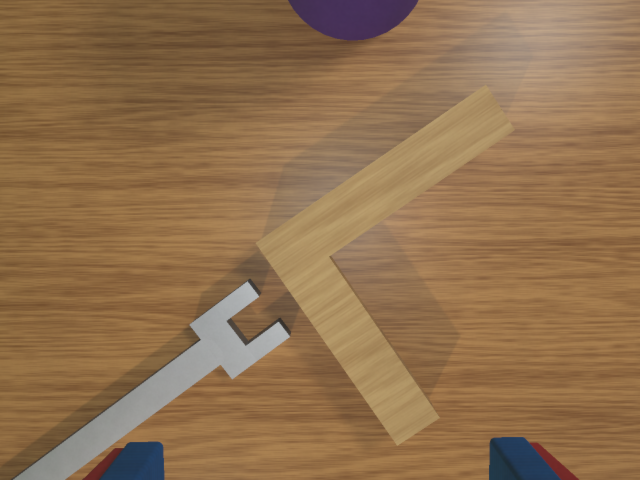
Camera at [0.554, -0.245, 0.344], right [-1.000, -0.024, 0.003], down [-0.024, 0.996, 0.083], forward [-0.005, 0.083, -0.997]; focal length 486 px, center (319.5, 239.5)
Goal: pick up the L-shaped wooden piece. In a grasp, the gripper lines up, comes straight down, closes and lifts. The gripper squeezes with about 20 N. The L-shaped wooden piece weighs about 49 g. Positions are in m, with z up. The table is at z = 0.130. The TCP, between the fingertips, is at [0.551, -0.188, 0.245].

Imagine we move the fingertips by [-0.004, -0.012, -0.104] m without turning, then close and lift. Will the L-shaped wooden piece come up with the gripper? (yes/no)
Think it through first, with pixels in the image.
Open fingertips: [252, 308] and [414, 306]
Their height above the table: 0.011 m
Way in: clear.
The fingers overlap it by 0.009 m from their tips.
Width at the pads: 0.033 m
Once gripped, the pads press on it about 5° from head-on.
Weight: about 49 g
Center of mass: [372, 255], 0.027 m horizontally from the middle of where it's gripped
The pads can hold that.
Answer: yes
